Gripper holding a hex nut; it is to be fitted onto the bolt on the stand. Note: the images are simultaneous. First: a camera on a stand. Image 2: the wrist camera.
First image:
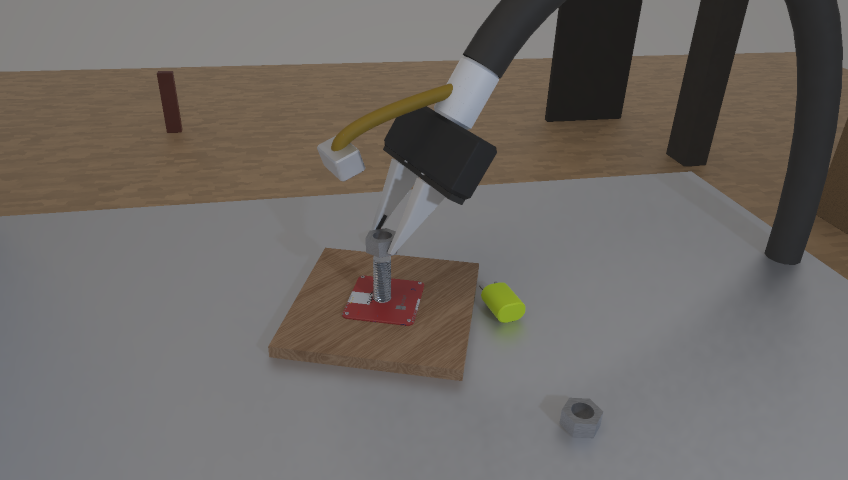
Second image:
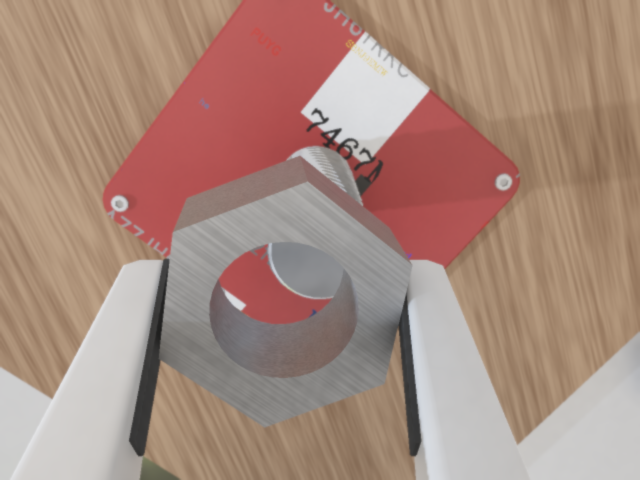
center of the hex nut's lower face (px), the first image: [383, 249]
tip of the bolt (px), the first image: [382, 257]
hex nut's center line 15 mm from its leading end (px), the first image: [382, 237]
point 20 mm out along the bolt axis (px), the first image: [382, 241]
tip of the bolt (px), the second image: [321, 252]
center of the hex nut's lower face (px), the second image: [281, 267]
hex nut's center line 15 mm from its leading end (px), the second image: [284, 306]
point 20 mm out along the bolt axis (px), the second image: [324, 297]
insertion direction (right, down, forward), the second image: [-0.02, -0.33, 0.95]
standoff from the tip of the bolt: 1.35 cm
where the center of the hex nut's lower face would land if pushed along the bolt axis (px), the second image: [283, 239]
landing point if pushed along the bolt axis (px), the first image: [383, 260]

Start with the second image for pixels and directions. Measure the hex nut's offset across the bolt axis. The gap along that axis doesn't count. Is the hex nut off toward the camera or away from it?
toward

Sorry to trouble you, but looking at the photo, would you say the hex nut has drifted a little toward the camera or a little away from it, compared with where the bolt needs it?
toward

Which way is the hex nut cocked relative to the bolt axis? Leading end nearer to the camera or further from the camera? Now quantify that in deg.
0°

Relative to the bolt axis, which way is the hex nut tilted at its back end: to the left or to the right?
right

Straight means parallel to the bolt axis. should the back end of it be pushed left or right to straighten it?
left

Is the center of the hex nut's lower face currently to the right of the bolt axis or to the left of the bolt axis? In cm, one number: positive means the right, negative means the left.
-0.68
